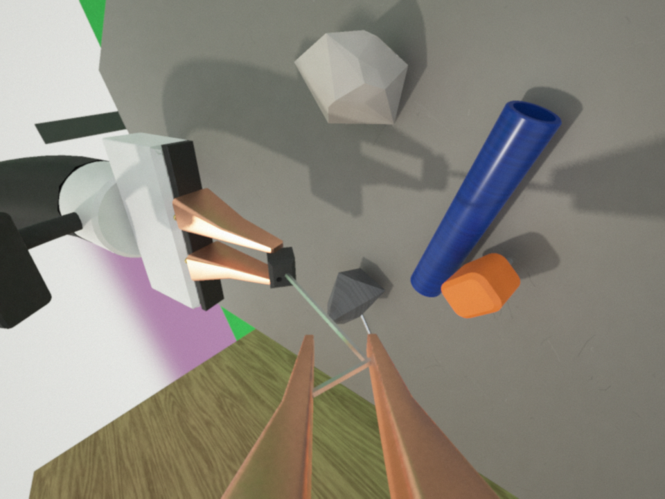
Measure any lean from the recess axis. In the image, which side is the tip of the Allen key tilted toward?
Left
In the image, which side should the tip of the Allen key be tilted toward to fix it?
Right
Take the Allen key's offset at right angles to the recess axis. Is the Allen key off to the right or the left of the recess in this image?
The right
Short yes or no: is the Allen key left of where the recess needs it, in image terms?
No
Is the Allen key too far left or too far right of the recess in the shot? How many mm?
Right, 4.9 mm
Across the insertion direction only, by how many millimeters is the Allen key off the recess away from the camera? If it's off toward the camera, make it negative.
-3.0 mm
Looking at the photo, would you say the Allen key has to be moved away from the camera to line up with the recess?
Yes
